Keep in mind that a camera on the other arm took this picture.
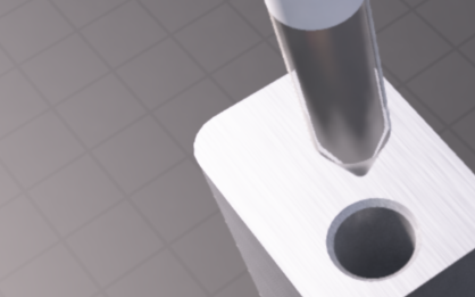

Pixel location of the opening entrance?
(374, 238)

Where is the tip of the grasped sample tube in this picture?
(360, 168)

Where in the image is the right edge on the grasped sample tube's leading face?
(369, 166)

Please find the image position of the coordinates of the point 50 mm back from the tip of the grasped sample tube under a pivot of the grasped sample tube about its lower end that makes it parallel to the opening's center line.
(326, 4)

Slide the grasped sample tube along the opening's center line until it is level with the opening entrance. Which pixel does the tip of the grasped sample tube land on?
(373, 232)

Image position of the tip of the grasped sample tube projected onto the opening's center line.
(360, 175)

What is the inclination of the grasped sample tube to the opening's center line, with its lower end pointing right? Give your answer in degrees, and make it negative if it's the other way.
1.3

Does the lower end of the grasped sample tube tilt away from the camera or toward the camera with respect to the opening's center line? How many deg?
Away, 1.3°

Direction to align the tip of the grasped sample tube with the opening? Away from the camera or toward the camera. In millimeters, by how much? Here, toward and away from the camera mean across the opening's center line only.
Toward, 1.7 mm

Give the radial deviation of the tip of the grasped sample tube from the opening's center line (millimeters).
1.7 mm
